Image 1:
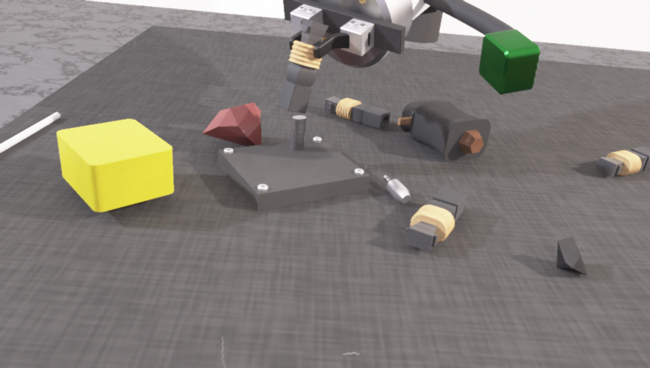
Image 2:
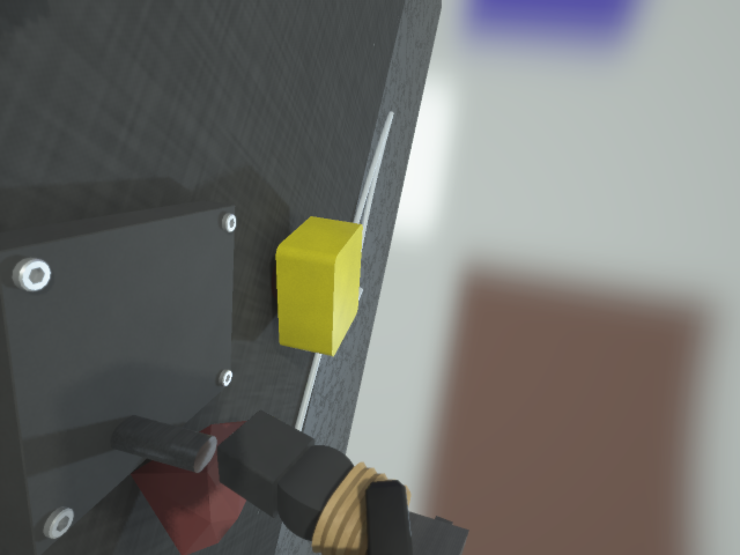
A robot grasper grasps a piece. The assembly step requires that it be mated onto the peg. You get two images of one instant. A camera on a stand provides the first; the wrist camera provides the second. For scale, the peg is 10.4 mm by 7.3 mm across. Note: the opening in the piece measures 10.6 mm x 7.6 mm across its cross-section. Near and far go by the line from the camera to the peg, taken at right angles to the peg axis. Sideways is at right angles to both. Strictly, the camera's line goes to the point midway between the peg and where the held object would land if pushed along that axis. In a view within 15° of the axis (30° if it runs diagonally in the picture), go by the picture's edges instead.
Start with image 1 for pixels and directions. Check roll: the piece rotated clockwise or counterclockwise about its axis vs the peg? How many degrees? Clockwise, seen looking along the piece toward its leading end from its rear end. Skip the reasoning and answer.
counterclockwise, 10°
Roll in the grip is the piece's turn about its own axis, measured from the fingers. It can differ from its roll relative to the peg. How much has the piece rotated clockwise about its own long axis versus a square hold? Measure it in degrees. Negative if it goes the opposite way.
17
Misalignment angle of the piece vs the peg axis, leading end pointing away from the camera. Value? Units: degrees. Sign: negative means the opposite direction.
-10
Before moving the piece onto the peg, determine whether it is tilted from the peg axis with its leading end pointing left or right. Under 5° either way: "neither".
left
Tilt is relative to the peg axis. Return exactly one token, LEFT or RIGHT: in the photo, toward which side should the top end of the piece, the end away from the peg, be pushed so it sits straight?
LEFT
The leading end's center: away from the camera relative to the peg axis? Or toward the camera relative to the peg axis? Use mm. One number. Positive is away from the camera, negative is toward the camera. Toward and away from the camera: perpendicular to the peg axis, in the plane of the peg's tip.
-3
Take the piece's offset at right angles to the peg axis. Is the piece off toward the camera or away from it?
toward
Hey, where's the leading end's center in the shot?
x=291, y=109
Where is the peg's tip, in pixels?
x=299, y=117
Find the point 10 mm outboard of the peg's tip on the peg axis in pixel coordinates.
x=300, y=103
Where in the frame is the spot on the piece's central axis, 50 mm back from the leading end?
x=310, y=39
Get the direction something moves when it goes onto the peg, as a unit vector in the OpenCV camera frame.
[-0.09, 0.89, 0.45]
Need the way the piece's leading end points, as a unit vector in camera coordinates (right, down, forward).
[-0.28, 0.92, 0.26]
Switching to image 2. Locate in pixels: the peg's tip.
x=205, y=454
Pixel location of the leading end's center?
x=240, y=444
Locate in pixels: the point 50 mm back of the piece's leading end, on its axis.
x=404, y=543
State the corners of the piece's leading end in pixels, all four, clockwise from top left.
x=215, y=446, x=261, y=407, x=262, y=443, x=218, y=483
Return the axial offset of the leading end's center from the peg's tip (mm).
6 mm
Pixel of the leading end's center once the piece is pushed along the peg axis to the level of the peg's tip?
x=219, y=439
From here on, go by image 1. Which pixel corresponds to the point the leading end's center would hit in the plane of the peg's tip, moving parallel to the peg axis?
x=290, y=118
